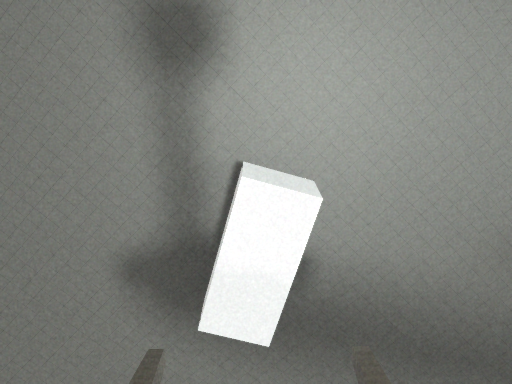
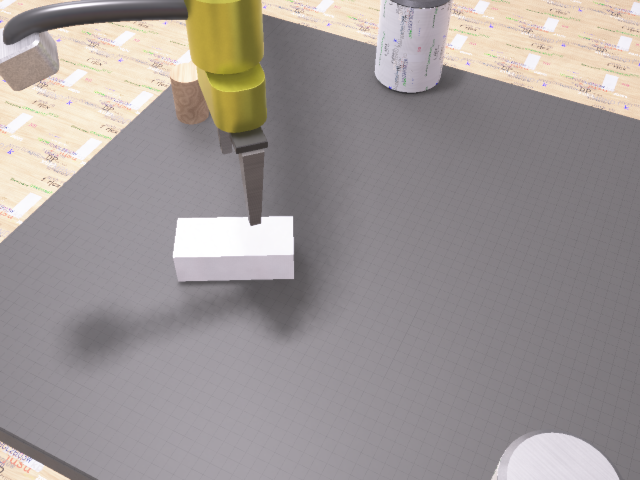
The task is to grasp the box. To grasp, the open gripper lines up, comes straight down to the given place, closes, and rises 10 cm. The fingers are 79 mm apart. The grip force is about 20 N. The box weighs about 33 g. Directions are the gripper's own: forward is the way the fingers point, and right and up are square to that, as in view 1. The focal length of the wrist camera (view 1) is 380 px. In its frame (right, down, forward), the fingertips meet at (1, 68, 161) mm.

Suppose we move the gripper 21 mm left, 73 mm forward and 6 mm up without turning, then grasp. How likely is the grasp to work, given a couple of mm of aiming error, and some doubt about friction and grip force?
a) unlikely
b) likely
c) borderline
a

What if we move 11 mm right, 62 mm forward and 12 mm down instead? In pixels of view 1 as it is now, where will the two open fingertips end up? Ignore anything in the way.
(208, 294) and (342, 292)

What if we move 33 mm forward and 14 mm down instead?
(181, 331) and (334, 328)

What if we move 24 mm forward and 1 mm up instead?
(176, 316) and (339, 314)

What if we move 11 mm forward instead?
(170, 337) and (345, 335)
